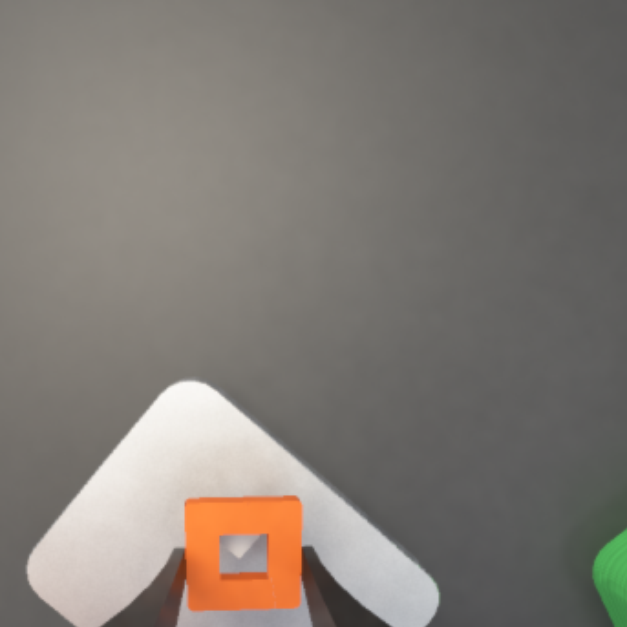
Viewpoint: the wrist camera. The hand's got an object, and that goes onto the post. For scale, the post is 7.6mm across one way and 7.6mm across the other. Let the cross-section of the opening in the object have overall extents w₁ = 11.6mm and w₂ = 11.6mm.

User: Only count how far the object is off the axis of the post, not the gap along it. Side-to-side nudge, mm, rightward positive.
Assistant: -1.1 mm
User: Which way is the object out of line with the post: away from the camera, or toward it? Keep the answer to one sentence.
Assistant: It is out of line away from the camera.
